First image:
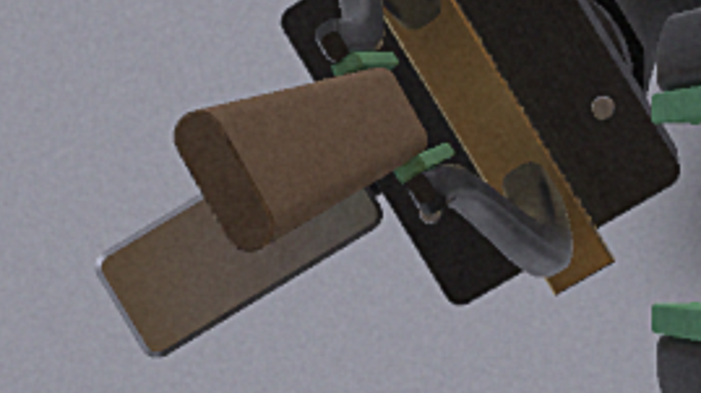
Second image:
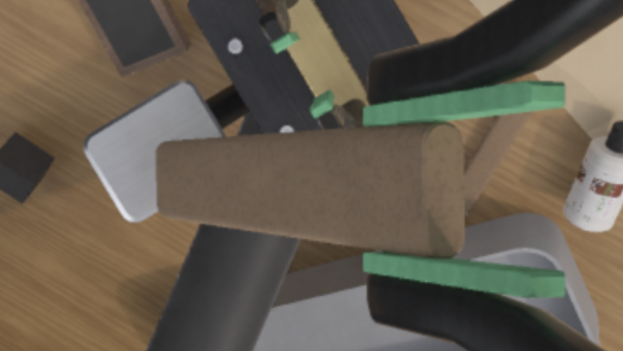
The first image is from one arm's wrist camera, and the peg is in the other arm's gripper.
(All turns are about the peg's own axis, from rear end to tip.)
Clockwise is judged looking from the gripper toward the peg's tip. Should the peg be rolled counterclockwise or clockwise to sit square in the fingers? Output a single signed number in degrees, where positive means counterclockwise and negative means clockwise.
-2.4
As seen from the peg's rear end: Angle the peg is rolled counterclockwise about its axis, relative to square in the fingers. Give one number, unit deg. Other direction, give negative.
+2.4
